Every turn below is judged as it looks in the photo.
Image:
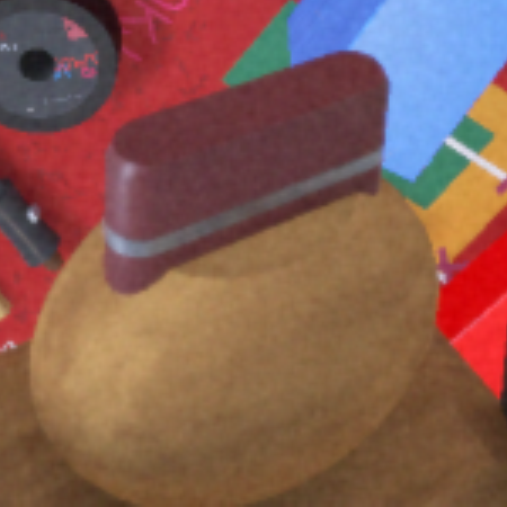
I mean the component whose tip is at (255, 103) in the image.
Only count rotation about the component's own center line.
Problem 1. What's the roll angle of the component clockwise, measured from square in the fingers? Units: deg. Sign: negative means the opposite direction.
-30
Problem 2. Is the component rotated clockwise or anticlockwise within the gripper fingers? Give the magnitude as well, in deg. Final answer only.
anticlockwise, 30°
